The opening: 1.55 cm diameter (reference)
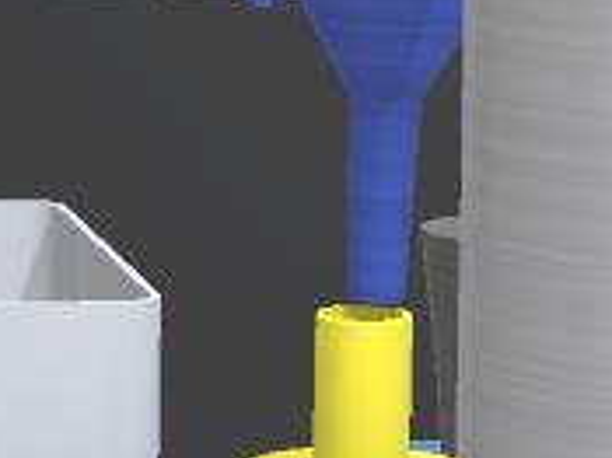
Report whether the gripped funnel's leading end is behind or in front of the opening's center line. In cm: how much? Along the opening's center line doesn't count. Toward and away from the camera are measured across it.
Unclear from this view: probably between 0.10 cm in front and 1.50 cm behind. A closer look or another angle would help.

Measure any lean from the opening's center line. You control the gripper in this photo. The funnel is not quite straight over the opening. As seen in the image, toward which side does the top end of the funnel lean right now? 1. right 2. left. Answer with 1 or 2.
1
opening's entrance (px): (364, 313)
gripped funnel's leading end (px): (375, 296)
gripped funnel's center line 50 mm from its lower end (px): (388, 41)
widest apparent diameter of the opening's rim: 80 px
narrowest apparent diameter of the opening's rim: 15 px
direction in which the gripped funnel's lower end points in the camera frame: [-0.04, 0.98, 0.19]
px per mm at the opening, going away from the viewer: 0.9
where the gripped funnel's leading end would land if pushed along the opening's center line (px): (375, 306)
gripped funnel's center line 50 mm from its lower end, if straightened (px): (381, 39)
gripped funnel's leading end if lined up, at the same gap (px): (364, 303)
